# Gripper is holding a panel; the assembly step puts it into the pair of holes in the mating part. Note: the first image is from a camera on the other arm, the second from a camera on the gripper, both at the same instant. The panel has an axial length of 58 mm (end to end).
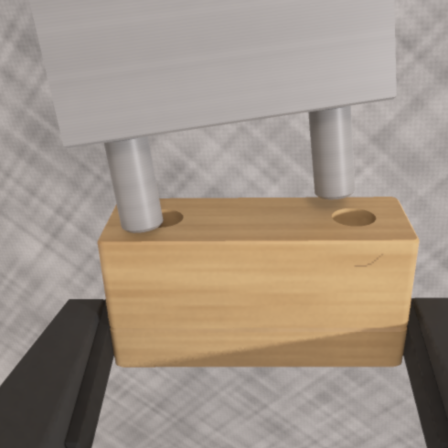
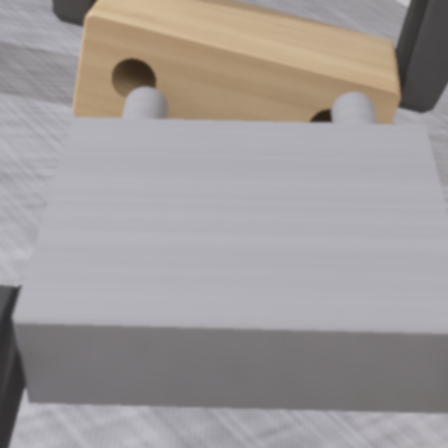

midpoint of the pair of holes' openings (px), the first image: x=257, y=217
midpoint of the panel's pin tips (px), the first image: x=240, y=210
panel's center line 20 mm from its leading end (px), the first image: x=225, y=87
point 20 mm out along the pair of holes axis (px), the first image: x=256, y=100
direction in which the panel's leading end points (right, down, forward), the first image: [0.12, 0.91, 0.39]
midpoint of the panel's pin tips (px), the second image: x=249, y=106
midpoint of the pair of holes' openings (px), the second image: x=232, y=105
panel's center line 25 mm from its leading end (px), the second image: x=247, y=197
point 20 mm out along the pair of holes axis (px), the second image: x=217, y=158
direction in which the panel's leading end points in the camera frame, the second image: [0.02, -0.63, 0.78]
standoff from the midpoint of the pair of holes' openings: 1.9 mm
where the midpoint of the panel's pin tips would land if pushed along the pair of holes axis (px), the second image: x=250, y=101
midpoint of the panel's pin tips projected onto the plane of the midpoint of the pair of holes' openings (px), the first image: x=241, y=221

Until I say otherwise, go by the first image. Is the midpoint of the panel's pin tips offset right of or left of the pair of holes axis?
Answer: left

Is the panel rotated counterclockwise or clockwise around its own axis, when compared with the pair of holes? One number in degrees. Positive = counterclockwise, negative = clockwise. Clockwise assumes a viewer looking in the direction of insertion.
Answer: 11.6

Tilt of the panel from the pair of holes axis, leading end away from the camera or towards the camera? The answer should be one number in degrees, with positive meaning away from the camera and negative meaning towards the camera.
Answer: -6.6

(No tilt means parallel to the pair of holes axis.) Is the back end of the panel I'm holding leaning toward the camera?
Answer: No.

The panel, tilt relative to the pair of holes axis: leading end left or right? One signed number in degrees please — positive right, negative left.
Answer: 6.1

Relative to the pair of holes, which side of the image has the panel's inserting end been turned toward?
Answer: Right

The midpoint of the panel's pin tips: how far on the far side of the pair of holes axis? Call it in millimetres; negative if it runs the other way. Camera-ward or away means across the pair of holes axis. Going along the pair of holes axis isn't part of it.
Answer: -1.3

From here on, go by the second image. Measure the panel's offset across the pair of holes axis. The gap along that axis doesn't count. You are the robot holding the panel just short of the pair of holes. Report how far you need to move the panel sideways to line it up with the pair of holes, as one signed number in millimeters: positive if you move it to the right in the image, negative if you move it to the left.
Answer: -2.8 mm
